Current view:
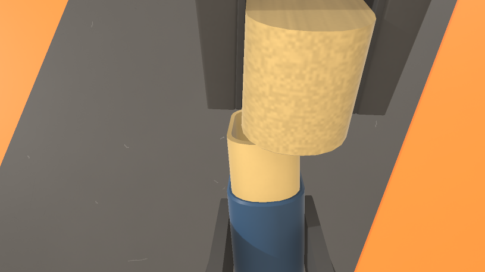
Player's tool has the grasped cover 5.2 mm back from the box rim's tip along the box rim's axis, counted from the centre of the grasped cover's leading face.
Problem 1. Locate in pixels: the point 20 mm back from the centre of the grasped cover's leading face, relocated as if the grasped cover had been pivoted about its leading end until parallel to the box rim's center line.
(289, 21)
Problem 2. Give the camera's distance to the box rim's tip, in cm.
10.0 cm
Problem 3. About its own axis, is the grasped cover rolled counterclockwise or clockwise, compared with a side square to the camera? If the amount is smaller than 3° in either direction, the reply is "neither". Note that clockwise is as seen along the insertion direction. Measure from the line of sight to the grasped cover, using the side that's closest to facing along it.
Counterclockwise
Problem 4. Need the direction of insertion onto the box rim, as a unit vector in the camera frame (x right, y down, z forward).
[0.08, 0.91, 0.41]
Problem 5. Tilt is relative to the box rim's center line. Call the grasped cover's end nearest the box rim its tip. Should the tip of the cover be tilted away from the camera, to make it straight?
No
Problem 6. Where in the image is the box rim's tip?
(262, 122)
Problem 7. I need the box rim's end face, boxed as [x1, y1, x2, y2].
[227, 106, 299, 144]
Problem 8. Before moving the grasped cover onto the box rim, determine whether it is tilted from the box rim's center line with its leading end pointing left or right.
Left
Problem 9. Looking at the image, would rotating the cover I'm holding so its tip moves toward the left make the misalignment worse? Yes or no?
Yes
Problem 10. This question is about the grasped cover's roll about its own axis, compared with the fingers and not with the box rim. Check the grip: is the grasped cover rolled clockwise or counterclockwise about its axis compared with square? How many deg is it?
0°
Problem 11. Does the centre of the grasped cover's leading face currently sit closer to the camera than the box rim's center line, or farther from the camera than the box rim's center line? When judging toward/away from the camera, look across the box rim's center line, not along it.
Closer
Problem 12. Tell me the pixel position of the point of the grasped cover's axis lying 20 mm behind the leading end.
(301, 25)
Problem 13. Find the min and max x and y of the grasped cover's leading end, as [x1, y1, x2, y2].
[241, 75, 345, 156]
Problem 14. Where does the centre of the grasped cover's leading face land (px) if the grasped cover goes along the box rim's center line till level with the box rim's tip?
(290, 129)
